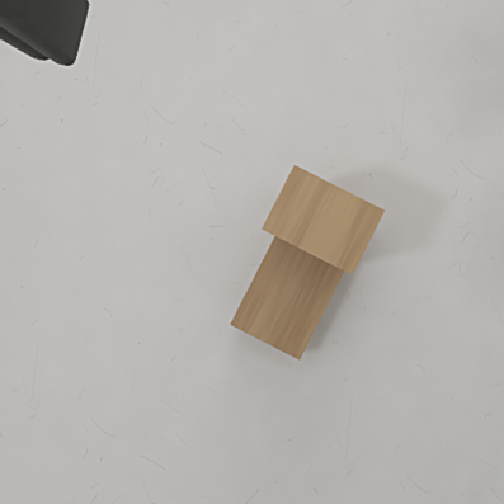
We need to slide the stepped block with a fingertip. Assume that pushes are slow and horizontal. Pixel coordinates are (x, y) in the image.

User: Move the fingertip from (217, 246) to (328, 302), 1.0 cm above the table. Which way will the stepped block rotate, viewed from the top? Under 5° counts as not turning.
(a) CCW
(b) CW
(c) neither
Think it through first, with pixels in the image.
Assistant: In the image, it goes mostly right.
The center of mass is at (312, 246).
The push's line passes below the center of mass.
Pushing right, below the center of mass, turns it counterclockwise.
Answer: a
